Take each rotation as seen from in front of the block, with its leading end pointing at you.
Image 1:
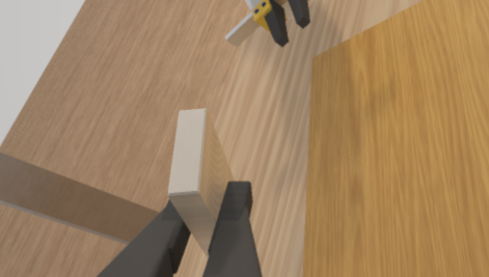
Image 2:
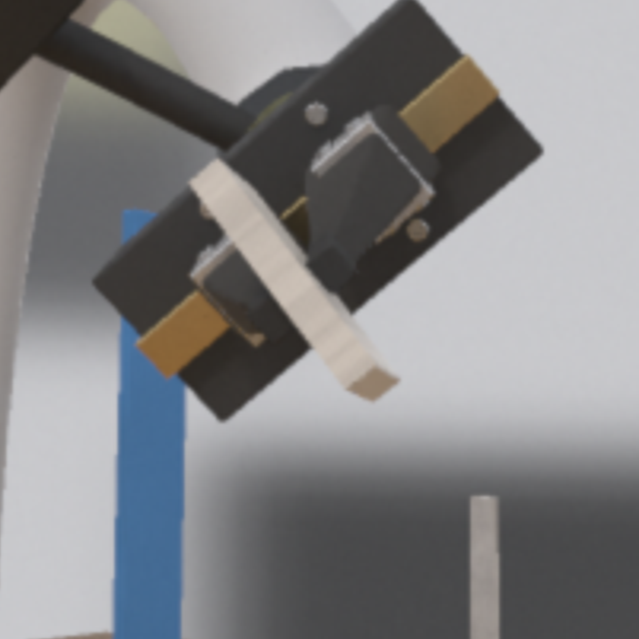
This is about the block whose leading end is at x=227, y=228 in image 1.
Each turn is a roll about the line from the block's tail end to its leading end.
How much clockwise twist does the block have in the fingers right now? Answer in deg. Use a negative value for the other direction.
5
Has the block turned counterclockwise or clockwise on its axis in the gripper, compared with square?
clockwise
